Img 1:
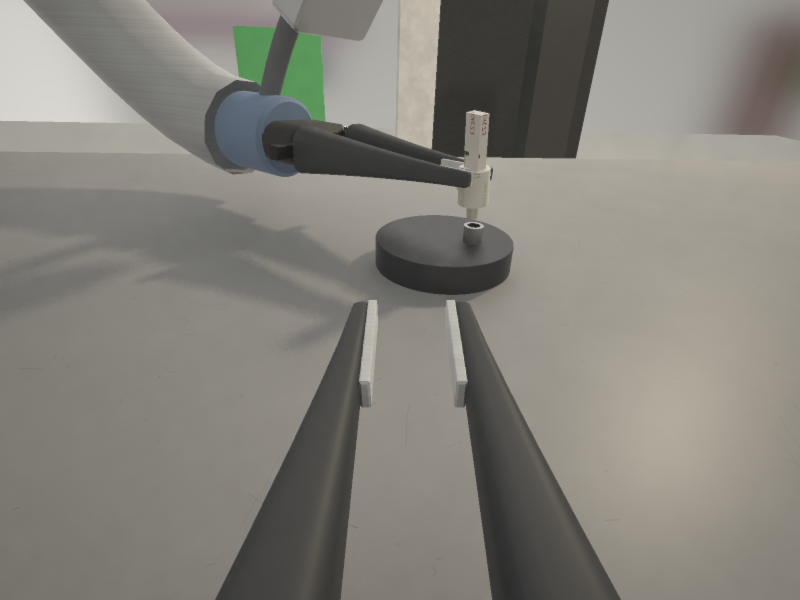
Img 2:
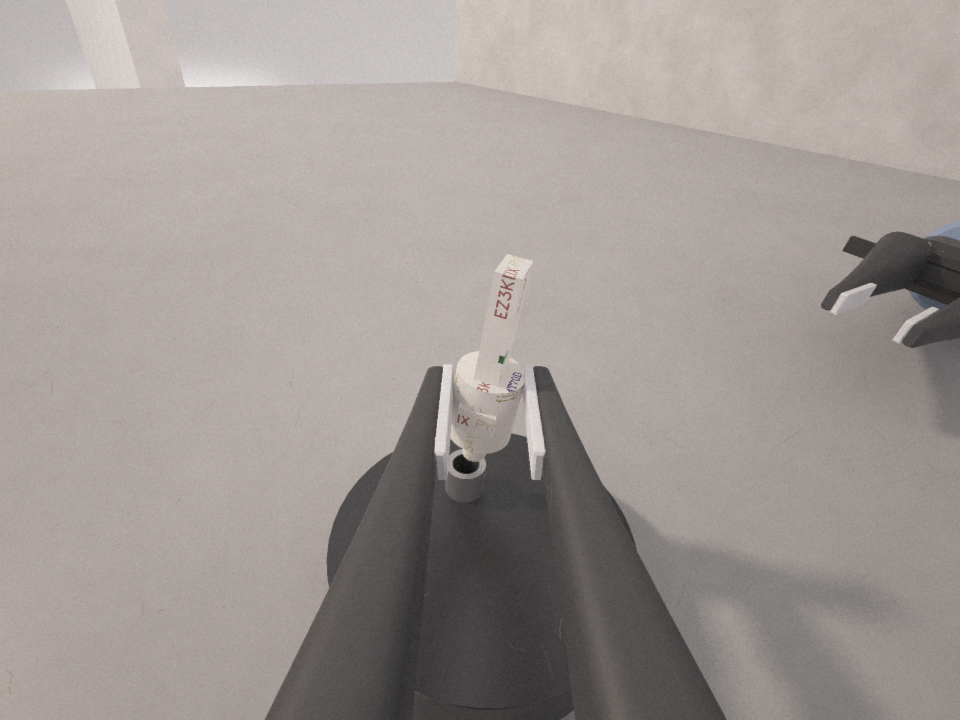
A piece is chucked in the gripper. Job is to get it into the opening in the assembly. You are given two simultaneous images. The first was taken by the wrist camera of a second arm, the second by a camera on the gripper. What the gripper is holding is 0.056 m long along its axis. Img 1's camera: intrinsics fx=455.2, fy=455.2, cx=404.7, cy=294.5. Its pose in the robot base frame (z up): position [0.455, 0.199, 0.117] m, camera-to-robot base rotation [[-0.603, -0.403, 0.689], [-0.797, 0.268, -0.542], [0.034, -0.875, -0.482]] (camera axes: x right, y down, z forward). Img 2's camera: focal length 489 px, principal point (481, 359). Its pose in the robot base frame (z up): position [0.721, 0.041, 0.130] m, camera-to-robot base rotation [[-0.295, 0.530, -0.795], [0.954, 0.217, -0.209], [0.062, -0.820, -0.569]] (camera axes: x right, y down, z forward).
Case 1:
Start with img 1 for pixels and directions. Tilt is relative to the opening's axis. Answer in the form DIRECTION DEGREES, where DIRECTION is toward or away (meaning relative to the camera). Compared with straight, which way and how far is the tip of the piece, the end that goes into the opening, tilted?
away 5
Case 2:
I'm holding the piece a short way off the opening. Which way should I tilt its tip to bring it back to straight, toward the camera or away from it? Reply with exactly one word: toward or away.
toward
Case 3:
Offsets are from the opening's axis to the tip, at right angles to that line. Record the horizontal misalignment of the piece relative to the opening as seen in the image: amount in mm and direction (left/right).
2 mm left
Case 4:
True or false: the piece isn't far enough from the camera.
True
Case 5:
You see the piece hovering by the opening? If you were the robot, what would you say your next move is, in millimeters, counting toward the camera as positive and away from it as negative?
-1 mm
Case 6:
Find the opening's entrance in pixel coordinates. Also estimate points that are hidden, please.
(473, 225)
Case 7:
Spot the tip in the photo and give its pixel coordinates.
(471, 217)
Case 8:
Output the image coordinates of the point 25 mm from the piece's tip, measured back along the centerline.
(474, 174)
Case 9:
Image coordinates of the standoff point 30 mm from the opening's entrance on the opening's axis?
(479, 173)
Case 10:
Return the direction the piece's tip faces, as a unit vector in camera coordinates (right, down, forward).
[0.03, 0.84, 0.55]
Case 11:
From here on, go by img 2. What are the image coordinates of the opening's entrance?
(466, 463)
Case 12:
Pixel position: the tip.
(473, 453)
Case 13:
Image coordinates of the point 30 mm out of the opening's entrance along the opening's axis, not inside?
(471, 379)
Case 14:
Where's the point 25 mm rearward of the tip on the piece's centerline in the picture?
(489, 382)
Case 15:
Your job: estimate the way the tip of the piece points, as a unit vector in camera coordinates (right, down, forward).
[-0.16, 0.81, 0.57]
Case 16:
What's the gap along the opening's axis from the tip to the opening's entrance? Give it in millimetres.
5 mm
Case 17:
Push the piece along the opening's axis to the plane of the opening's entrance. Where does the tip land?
(472, 466)
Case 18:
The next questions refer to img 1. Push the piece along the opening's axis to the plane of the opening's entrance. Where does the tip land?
(471, 225)
